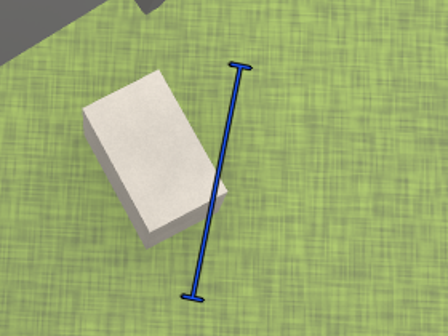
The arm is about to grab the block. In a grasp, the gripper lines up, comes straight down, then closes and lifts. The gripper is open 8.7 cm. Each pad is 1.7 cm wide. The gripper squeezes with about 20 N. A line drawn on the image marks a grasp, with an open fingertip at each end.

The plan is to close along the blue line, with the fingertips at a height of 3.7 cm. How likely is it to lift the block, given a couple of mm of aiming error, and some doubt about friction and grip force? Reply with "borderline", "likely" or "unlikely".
unlikely
